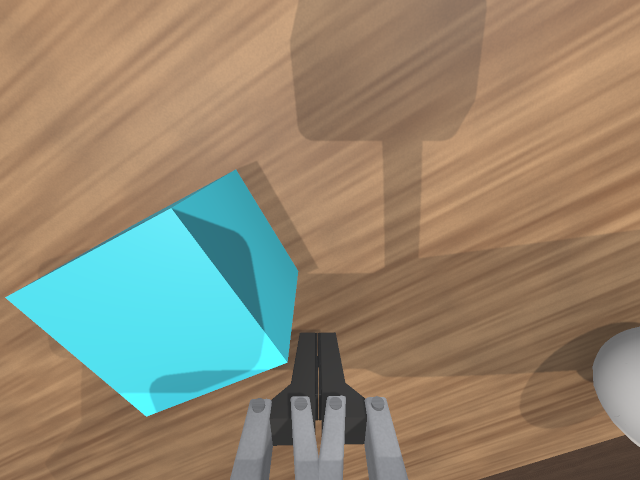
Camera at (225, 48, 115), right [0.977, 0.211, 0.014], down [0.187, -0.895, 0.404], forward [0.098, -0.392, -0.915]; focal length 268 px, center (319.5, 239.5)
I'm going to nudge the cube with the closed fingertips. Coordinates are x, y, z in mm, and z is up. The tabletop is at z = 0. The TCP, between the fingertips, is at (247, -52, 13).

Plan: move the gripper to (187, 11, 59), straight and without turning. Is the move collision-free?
No.
